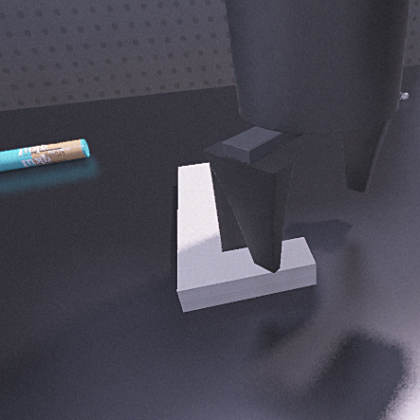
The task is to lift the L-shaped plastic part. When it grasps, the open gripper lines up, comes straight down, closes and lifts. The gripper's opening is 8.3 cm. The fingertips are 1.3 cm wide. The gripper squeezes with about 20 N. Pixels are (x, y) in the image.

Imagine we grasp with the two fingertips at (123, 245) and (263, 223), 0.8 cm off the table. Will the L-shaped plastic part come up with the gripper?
Yes
